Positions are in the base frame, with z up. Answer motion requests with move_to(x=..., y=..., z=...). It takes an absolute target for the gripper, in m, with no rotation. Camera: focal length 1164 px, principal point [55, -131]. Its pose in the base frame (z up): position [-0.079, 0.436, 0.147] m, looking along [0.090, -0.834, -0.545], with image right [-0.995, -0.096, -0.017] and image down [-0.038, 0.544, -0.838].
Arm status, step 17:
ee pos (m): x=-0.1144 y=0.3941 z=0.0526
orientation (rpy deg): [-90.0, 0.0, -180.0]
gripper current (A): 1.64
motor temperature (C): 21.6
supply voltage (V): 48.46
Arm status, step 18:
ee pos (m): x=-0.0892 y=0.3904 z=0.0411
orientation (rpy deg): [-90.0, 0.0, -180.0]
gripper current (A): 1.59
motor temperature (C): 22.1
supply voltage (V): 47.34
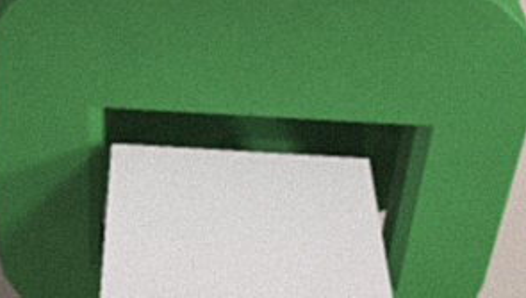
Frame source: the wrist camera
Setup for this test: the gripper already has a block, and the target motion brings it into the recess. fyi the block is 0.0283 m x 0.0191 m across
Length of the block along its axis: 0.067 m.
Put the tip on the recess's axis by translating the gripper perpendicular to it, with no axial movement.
move_to(x=-0.0911, y=0.3904, z=0.0411)
